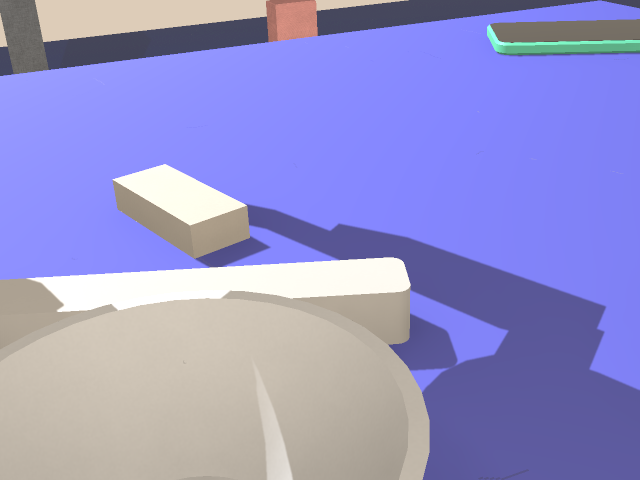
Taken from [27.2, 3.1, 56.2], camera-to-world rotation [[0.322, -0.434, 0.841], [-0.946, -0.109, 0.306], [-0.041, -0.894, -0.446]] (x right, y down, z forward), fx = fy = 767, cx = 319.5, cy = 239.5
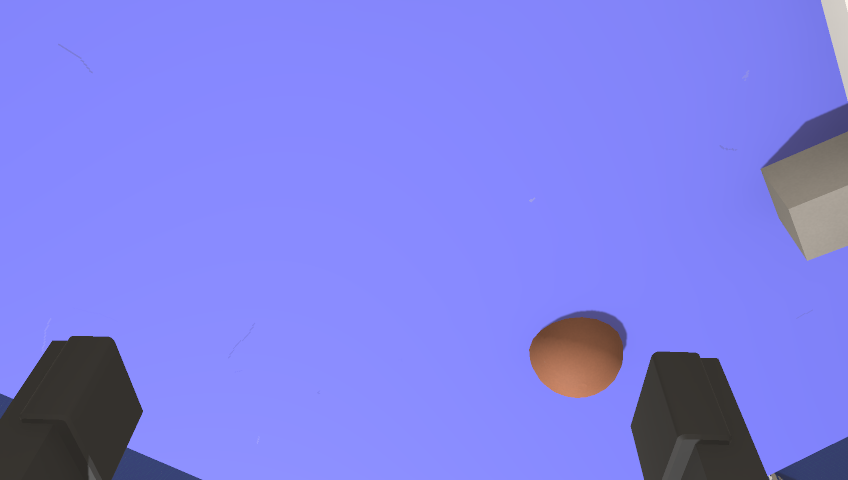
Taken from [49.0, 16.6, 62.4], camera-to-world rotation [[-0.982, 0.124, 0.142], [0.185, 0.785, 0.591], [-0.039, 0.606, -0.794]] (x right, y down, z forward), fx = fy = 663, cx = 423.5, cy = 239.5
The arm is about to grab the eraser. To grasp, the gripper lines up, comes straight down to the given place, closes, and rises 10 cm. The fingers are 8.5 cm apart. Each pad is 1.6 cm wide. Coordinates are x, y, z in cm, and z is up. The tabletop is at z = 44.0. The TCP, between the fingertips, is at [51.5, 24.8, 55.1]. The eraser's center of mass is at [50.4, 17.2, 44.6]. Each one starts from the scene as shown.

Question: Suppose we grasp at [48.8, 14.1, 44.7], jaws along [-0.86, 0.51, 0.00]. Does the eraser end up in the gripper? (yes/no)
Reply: yes

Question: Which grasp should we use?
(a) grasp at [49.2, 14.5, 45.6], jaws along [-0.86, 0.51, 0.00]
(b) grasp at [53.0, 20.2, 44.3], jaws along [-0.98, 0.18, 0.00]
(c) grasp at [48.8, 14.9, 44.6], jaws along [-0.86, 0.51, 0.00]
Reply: (c)

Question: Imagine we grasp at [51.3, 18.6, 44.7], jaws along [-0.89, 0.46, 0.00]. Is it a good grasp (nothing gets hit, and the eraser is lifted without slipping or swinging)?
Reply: Yes
